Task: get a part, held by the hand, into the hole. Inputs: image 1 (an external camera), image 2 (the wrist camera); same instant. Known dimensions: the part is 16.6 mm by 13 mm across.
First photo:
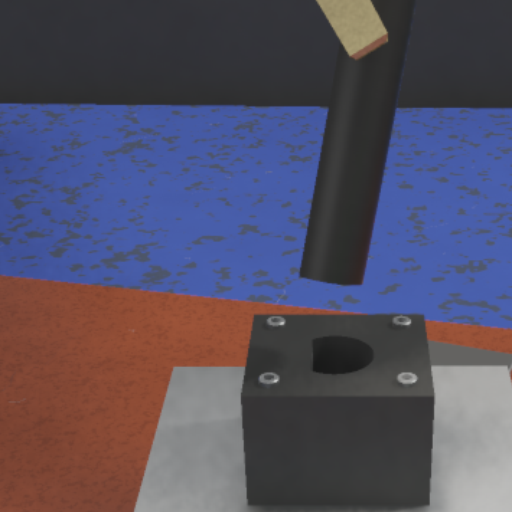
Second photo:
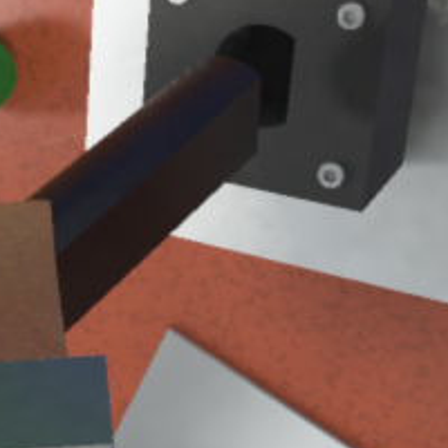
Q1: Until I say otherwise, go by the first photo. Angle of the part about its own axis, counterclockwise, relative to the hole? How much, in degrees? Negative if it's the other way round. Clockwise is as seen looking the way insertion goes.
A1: -5
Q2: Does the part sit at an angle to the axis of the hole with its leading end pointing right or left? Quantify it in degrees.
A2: Left, 11°
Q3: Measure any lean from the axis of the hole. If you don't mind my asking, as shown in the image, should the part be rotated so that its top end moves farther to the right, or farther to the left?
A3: Its top end should move 11° farther to the left.
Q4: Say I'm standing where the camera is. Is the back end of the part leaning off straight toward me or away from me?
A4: Away
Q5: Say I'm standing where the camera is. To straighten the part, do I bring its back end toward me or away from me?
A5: Toward
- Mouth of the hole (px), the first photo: (334, 354)
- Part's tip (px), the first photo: (324, 276)
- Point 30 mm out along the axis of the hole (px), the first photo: (333, 226)
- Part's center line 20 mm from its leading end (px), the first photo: (341, 181)
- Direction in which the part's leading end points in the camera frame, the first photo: [-0.18, 0.95, 0.25]
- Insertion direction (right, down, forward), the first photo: [0.01, 0.85, 0.53]
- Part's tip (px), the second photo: (231, 105)
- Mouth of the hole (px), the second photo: (260, 76)
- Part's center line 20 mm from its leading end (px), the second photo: (153, 173)
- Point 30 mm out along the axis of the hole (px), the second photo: (188, 121)
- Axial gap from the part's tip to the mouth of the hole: 18.7 mm
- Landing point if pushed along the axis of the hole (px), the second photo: (273, 78)
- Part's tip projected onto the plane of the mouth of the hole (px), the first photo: (325, 354)
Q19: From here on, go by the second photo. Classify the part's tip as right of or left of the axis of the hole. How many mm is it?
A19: Right, 2.1 mm
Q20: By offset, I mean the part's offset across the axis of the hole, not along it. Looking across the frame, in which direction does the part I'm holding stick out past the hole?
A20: To the right.
